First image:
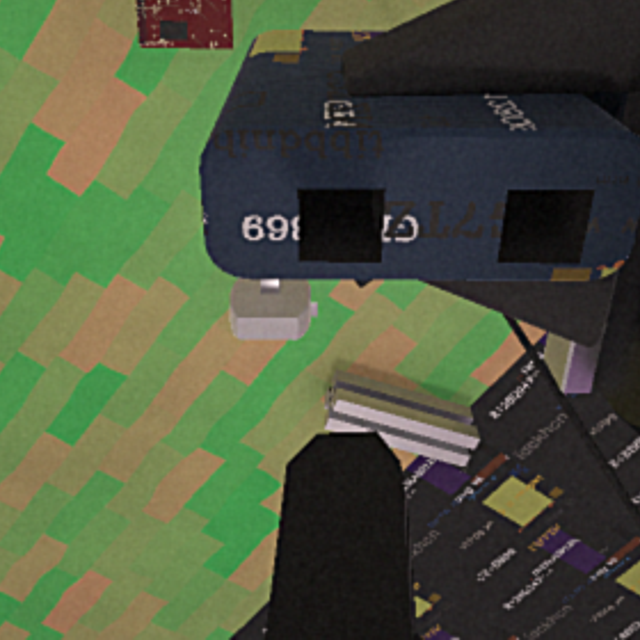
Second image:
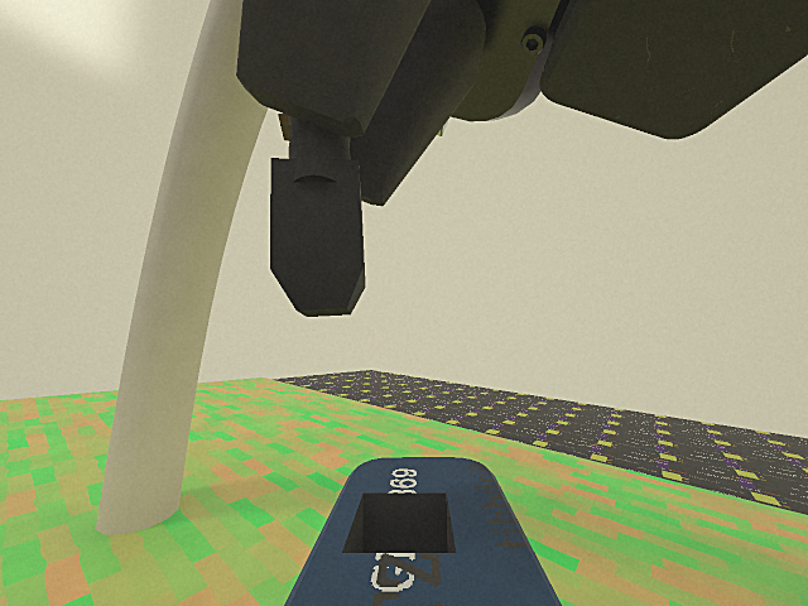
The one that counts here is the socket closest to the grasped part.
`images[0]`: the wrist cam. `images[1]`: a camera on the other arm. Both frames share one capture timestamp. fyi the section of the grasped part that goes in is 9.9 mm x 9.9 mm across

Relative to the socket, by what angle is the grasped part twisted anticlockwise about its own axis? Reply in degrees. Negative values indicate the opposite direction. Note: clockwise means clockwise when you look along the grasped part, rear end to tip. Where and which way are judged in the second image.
9
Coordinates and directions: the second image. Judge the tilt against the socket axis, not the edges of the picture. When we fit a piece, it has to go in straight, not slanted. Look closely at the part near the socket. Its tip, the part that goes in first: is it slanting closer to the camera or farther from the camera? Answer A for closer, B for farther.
A
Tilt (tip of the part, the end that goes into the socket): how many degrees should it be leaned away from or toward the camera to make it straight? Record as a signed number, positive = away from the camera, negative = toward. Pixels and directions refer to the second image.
5°
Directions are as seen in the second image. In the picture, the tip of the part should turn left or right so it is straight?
left
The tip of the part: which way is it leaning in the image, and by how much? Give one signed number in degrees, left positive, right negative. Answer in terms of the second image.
-3°
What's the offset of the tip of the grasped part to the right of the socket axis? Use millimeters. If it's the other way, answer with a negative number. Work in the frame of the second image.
-9.3
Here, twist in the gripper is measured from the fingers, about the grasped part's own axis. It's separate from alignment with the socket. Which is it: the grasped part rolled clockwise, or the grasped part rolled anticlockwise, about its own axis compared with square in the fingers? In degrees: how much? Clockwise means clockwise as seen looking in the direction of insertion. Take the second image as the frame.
Anticlockwise, 9 degrees
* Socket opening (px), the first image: (340, 226)
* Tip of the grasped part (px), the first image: (351, 451)
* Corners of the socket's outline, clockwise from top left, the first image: (297, 188), (385, 188), (381, 262), (298, 262)
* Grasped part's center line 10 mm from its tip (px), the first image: (348, 576)
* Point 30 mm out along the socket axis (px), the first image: (355, 437)
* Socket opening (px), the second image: (402, 518)
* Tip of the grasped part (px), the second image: (325, 312)
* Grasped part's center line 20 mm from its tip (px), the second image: (321, 165)
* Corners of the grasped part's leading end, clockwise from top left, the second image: (296, 310), (347, 307), (350, 314), (306, 317)
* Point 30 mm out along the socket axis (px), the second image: (401, 265)
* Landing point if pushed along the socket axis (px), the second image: (321, 519)
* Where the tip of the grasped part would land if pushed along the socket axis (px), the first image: (341, 285)
